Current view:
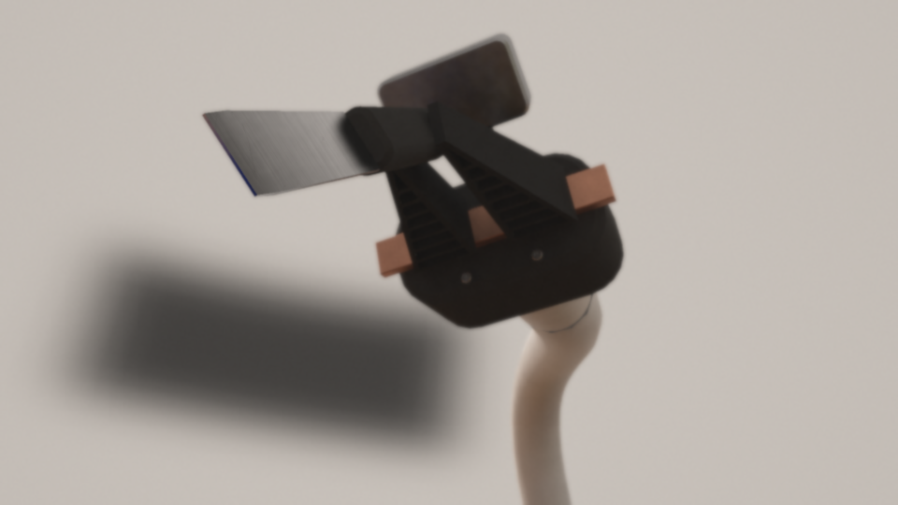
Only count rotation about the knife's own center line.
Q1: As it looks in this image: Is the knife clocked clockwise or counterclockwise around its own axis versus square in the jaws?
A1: Counterclockwise
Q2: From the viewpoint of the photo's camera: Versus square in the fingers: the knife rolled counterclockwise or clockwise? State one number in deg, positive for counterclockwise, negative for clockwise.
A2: 13.2
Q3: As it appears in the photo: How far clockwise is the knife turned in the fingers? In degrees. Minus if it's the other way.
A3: -13.2
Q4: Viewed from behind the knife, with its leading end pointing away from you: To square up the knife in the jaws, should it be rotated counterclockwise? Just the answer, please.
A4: Yes
